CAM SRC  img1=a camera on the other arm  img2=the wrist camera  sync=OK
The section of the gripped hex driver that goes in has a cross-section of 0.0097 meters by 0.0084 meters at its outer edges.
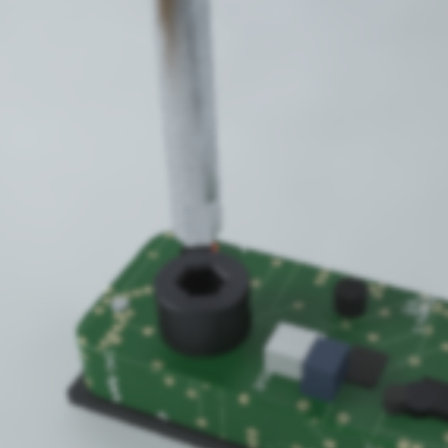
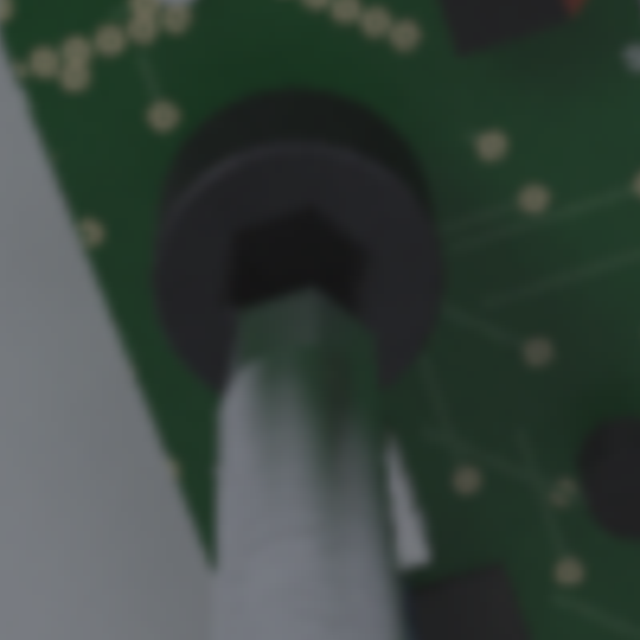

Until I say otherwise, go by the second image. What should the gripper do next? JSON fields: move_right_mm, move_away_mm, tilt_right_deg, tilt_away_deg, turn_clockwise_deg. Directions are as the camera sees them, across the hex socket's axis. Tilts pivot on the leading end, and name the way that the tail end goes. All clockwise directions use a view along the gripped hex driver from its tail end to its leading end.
{"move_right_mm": 0.1, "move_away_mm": 0.0, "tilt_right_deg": 0, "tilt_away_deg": 0, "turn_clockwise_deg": 0}
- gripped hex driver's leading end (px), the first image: [198, 233]
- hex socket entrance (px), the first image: [201, 279]
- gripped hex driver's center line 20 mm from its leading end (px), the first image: [191, 145]
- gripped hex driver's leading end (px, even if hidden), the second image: [299, 354]
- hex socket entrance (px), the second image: [298, 284]
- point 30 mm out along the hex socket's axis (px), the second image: [306, 482]
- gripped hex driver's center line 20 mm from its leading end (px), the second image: [305, 497]
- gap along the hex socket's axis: 12 mm
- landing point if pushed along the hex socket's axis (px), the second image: [297, 284]
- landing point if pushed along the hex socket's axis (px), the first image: [201, 280]
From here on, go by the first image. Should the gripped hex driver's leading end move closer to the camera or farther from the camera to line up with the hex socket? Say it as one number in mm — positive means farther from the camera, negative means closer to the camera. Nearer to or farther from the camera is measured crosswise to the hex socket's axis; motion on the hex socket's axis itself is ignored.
0
